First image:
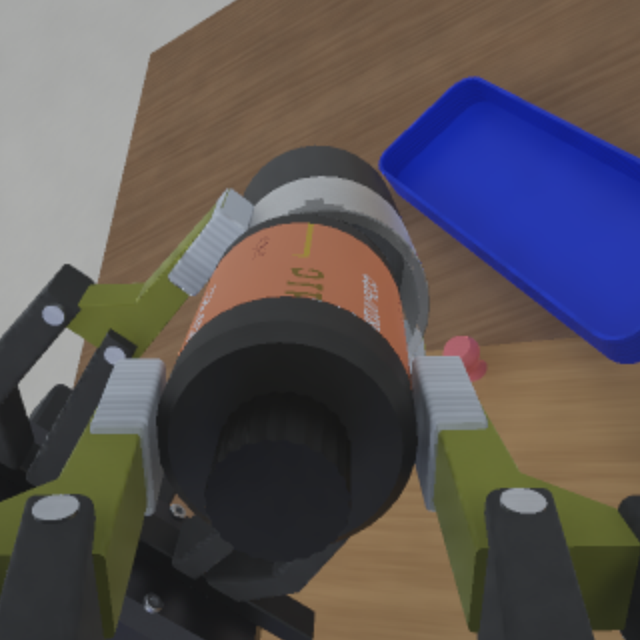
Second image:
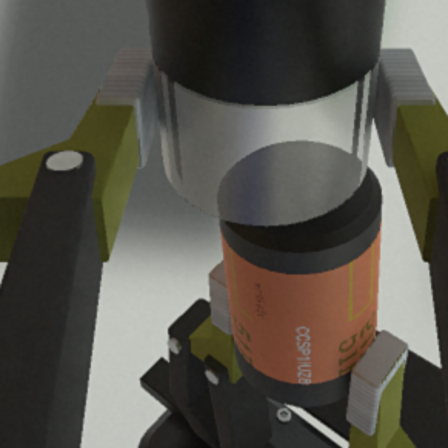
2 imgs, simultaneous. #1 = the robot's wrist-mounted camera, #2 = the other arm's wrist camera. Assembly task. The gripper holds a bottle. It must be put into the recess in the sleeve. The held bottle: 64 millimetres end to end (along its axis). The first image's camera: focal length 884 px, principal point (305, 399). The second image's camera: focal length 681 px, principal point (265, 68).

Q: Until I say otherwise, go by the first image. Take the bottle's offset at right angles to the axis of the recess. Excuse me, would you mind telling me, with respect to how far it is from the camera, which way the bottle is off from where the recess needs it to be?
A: Too near the camera

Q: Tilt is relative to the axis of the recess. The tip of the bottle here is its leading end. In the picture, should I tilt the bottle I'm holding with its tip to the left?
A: Yes

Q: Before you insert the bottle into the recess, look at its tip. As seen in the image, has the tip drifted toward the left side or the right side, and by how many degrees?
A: The right side, 4 degrees

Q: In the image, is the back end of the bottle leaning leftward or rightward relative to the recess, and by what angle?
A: Leftward, 4°

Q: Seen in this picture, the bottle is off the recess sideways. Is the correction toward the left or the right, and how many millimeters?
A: Toward the right, 4.1 mm
